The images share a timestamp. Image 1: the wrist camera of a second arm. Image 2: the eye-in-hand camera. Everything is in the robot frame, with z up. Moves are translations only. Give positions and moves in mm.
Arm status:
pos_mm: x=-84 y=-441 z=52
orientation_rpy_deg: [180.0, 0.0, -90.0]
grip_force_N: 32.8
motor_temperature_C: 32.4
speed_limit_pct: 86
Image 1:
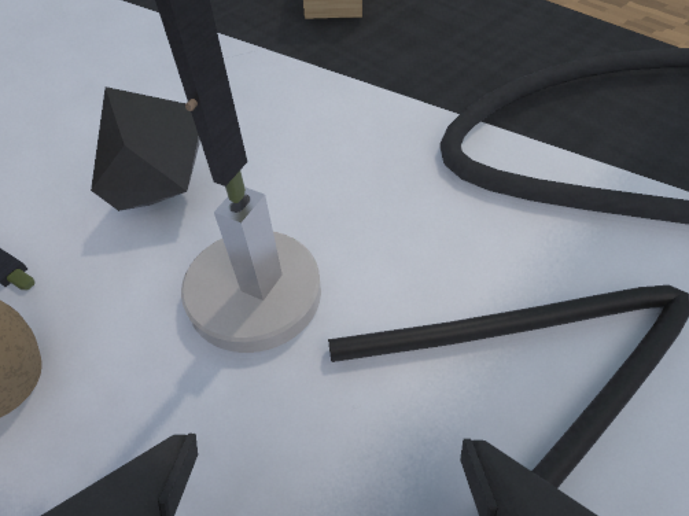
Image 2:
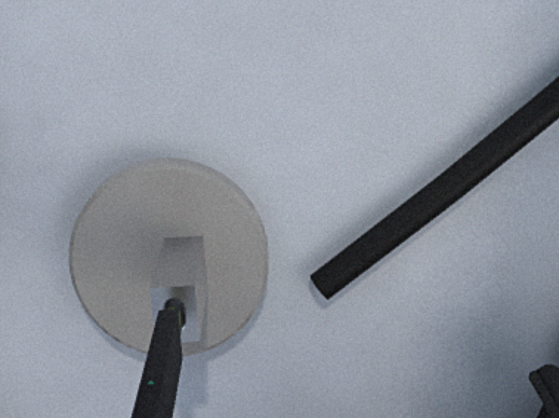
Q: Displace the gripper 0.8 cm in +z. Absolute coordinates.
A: x=-84 y=-441 z=60

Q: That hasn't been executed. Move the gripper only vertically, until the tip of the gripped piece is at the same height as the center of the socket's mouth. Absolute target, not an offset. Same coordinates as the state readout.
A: x=-84 y=-441 z=50
